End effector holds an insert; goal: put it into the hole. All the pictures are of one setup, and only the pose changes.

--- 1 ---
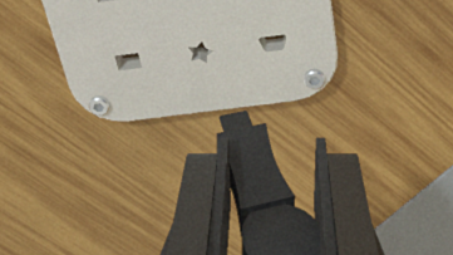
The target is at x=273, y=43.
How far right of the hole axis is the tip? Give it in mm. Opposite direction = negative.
-7.0

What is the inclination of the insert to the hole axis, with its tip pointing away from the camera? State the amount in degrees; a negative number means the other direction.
-10.3

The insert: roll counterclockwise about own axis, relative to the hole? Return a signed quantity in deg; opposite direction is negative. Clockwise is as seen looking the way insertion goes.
-8.3

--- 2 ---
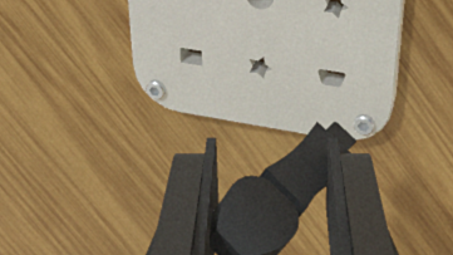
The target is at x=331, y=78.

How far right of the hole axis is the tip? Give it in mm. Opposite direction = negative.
5.5

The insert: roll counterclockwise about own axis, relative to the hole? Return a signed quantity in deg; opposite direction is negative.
-28.6

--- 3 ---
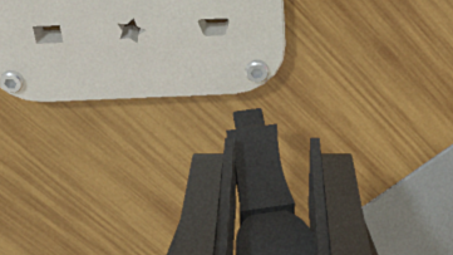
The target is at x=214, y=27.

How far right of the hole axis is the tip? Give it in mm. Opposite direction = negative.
7.2

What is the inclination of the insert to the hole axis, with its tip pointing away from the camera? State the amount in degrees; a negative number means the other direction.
-13.3

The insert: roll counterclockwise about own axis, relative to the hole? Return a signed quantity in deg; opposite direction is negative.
-2.2
